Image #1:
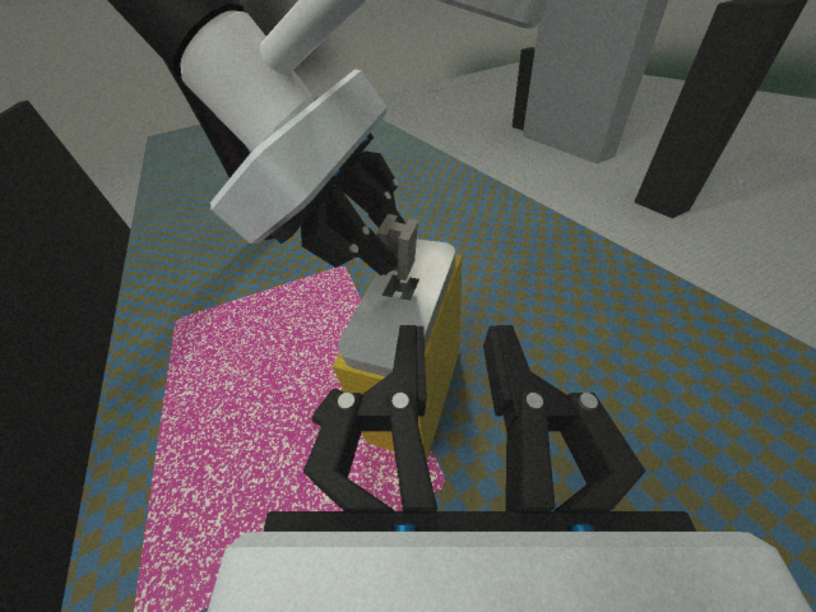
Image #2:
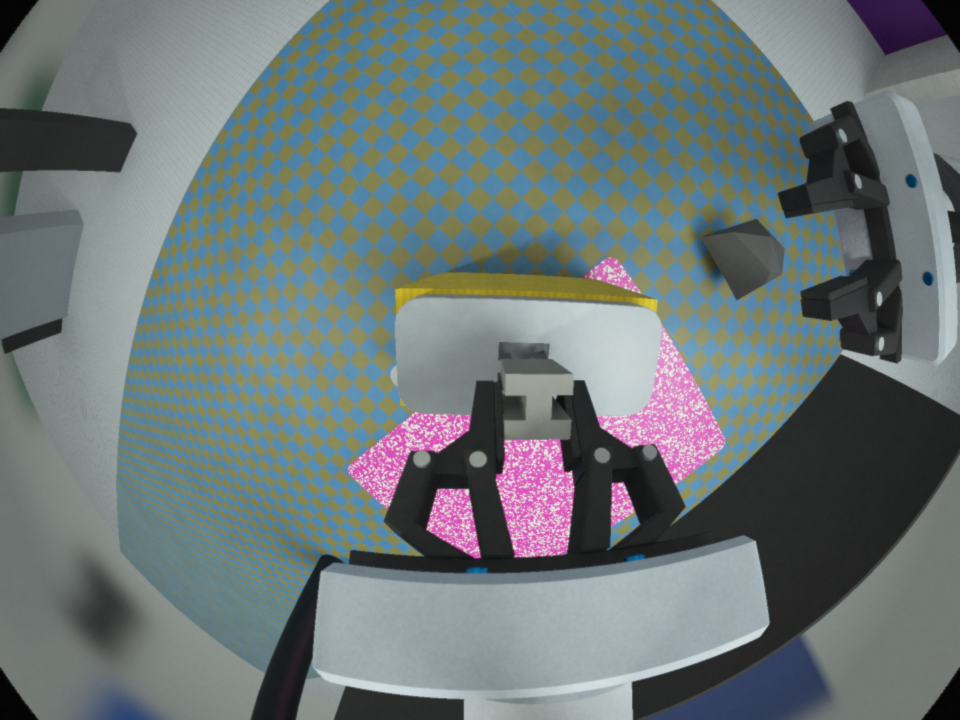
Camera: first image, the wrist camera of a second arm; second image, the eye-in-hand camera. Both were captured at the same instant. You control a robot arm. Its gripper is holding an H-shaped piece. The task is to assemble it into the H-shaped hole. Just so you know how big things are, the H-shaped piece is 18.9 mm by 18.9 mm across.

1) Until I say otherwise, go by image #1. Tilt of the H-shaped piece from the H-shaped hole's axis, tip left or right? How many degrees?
left, 9°
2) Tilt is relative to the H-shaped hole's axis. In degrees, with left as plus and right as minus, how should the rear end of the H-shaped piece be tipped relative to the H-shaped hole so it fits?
+9°
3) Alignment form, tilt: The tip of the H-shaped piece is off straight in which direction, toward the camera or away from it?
The tip is off straight by 4° away from the camera.
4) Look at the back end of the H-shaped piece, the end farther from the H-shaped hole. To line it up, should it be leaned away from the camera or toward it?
Away
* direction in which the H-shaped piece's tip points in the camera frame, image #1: [-0.05, 0.63, 0.78]
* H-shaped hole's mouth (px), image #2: (523, 367)
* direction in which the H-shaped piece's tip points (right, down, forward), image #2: [0.02, -0.13, 0.99]
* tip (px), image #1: (396, 267)
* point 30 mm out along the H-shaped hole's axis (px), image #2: (533, 395)
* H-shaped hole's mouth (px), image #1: (401, 287)
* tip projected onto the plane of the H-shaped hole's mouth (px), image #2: (521, 369)
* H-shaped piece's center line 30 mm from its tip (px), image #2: (537, 405)
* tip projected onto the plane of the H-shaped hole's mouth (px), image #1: (400, 286)
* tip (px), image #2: (526, 384)
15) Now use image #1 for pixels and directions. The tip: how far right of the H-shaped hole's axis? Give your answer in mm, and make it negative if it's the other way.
-0.4
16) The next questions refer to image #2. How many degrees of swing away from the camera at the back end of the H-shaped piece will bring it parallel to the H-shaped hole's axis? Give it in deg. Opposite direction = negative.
9
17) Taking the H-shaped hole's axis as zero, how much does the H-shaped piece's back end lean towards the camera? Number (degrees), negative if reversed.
9
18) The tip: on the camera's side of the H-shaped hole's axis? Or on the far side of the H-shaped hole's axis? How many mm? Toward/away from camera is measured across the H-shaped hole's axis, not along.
far side, 0.5 mm
